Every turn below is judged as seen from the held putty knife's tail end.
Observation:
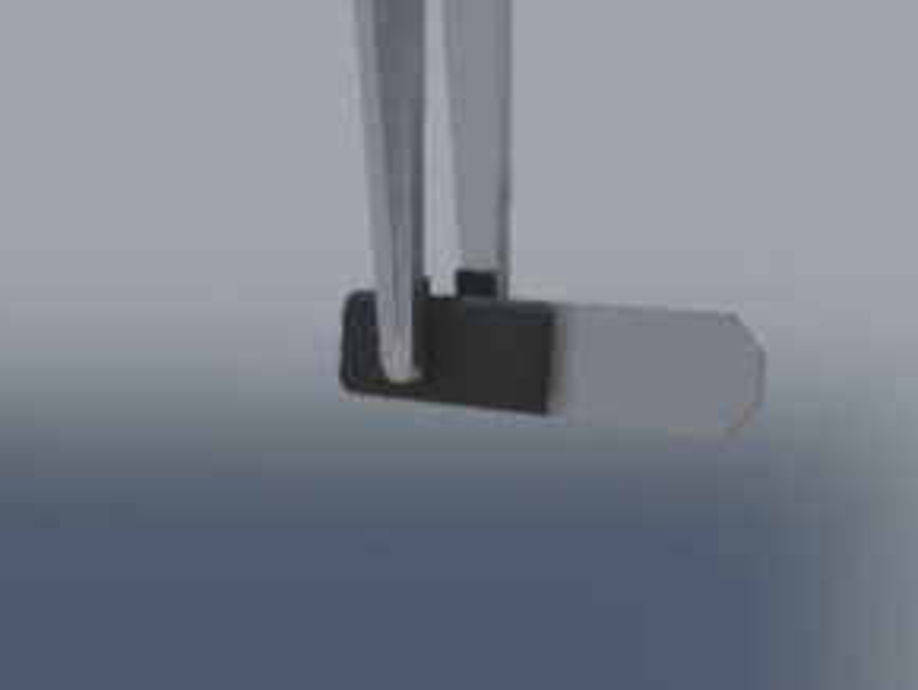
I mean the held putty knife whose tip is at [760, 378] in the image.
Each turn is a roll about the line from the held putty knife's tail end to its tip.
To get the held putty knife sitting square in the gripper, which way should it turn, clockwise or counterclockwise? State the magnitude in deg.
clockwise, 7°
